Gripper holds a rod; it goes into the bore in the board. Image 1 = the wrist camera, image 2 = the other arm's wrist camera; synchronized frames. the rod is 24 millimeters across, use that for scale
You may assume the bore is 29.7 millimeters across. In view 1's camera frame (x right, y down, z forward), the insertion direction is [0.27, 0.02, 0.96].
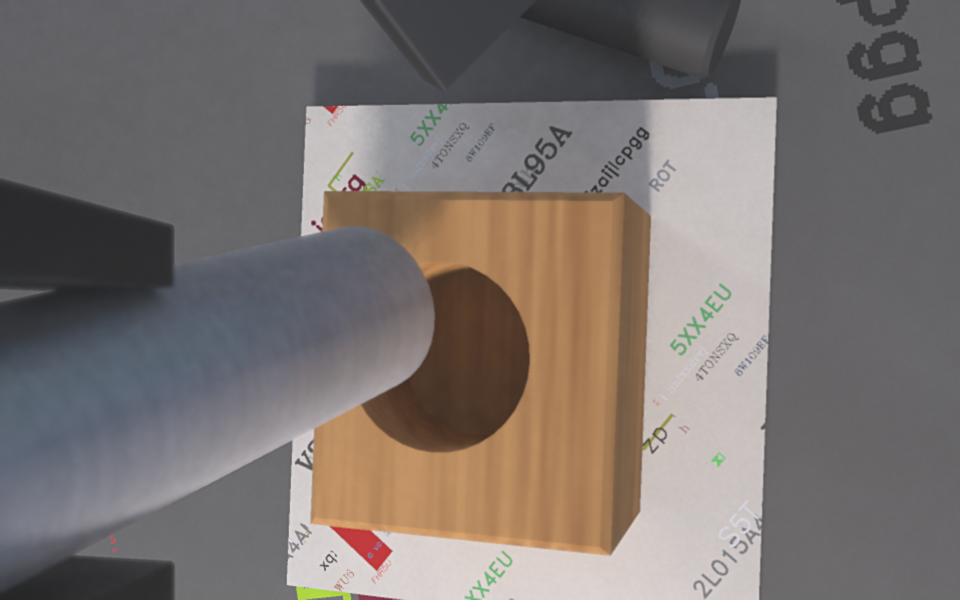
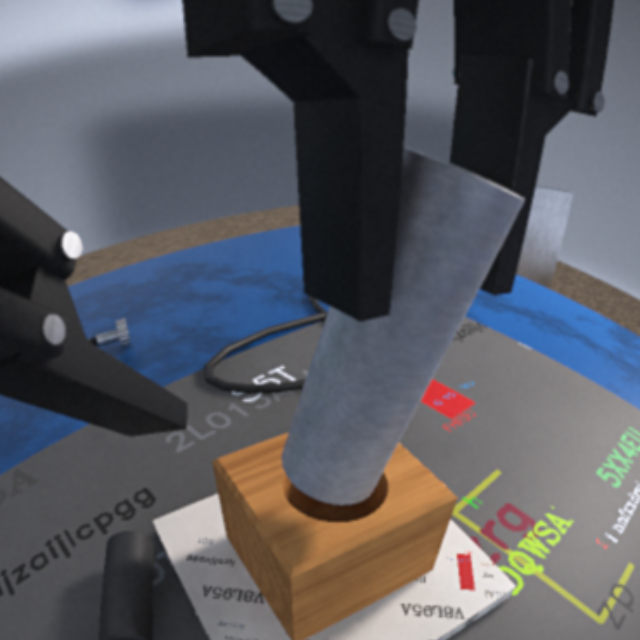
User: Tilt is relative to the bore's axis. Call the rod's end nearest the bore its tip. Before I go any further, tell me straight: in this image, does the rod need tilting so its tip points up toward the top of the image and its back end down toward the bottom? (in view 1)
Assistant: No
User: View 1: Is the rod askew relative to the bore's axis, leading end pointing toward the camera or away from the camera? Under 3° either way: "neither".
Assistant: Toward
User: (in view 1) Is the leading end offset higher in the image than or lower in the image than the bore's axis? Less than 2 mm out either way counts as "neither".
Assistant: Higher
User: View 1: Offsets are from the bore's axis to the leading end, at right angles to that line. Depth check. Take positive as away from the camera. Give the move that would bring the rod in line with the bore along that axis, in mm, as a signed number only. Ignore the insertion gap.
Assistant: -6.4
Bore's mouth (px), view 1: (436, 356)
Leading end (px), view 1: (360, 309)
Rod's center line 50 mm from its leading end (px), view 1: (91, 407)
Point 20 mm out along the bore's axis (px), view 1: (389, 362)
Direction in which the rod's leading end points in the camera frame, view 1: [0.42, -0.18, 0.89]
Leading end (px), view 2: (329, 467)
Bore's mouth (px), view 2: (335, 482)
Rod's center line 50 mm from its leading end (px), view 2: (410, 278)
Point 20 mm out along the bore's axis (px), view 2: (339, 425)
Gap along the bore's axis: 14.4 mm
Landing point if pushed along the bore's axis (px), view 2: (327, 507)
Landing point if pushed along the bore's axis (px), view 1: (396, 310)
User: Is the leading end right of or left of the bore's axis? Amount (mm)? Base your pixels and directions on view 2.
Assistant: Left, 1.7 mm
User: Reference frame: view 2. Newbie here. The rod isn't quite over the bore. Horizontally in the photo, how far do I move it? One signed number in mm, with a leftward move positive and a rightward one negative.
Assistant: -1.7 mm
